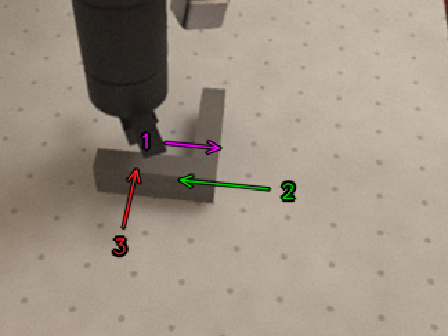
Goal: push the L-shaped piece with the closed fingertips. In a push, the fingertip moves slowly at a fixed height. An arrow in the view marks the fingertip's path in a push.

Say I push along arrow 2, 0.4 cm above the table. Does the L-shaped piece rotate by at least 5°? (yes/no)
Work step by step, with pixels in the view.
The push goes from (268, 189) to (180, 180).
In the view, it goes mostly left.
The center of mass is at (180, 156). Projected to the push's height, it's at (180, 165).
The push's line passes below the center of mass.
Pushing left, below the center of mass, turns it clockwise.
Answer: yes
